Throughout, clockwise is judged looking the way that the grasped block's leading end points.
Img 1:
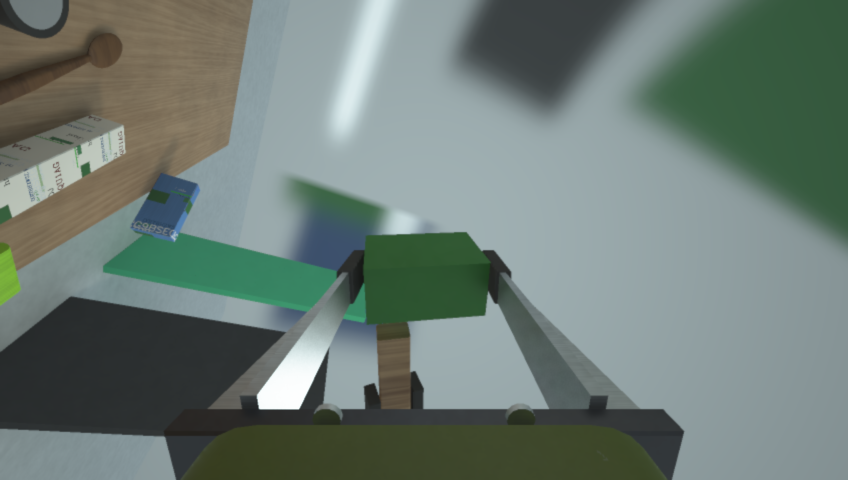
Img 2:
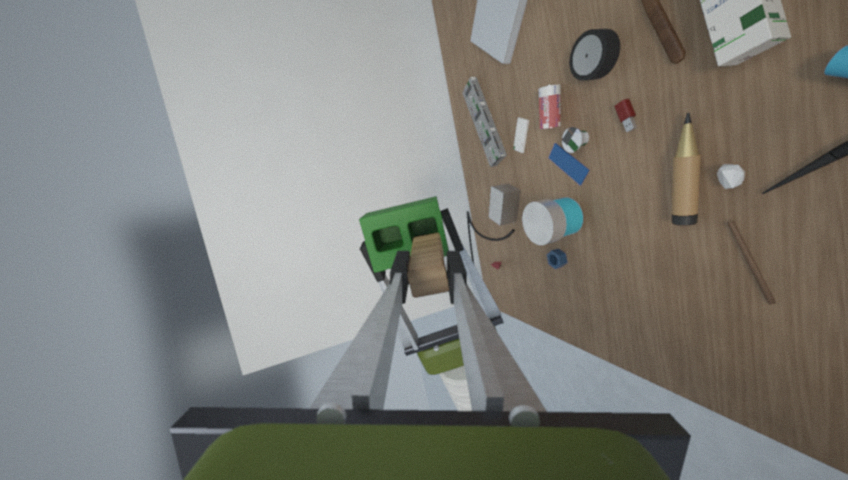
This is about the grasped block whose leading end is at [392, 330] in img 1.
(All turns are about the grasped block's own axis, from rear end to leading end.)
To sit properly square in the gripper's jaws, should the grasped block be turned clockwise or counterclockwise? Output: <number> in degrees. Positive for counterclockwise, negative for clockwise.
-12
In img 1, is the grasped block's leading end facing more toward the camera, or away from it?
toward
